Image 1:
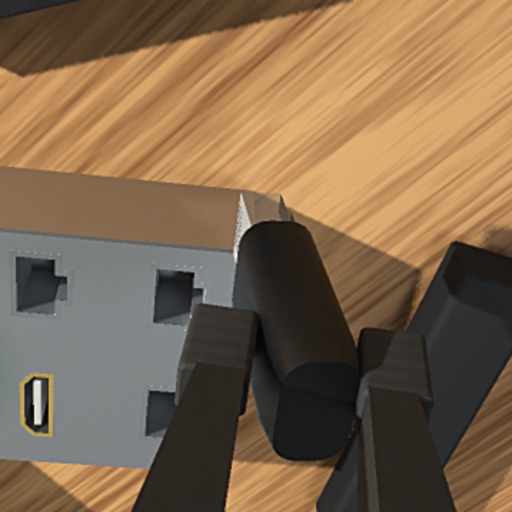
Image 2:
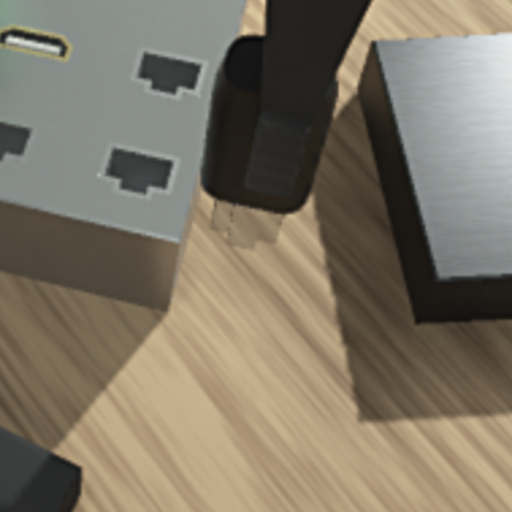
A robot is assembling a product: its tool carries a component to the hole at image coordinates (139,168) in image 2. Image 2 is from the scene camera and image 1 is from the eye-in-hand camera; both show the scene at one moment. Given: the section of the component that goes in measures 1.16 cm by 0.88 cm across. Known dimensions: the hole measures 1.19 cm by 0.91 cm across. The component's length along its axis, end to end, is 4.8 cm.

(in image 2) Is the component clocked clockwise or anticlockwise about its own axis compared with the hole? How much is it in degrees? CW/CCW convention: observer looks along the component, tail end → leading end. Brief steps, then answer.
Across its leading end, its midline runs from (214, 214) to (279, 228)
Matched to the hole, that would run from (214, 214) to (279, 228)
So it's rolled about 0°
Final answer: 0°
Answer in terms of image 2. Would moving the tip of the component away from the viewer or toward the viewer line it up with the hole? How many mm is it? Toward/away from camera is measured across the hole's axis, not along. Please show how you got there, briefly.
Image 2: leading end at (246, 221), hole at (139, 168)
Image 1: leading end at (256, 223), hole at (173, 298)
Let g be the gap along the axis, d the offset away from image 2's camera, and s the offset to the right in image 2
s ≈ 20.7 mm
In image 2 it looks -7.2 mm out along the axis: 0.6 g + 0.8 d - 0.05 s = -7.2
In image 1 it looks 12.3 mm across the axis (right is positive): -1.0 d - 0.1 s = 12.3
Solving: g = 8.9 mm, d = -14.4 mm
Final answer: Away, 14.4 mm
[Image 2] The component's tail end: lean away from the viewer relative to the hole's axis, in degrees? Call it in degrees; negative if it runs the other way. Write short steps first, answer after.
If it were straight, the component would be seen about 36° from end-on
It's seen about 28° from end-on
Its tail end leans 36 - 28 = 8° toward the viewer, so its leading end points away from the viewer
Final answer: -8
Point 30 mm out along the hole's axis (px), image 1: (163, 400)
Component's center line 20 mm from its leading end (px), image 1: (277, 289)
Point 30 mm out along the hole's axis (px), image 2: (151, 62)
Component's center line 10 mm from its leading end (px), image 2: (252, 194)
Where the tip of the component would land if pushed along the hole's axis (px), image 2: (239, 249)
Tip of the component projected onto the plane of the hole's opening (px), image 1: (255, 199)
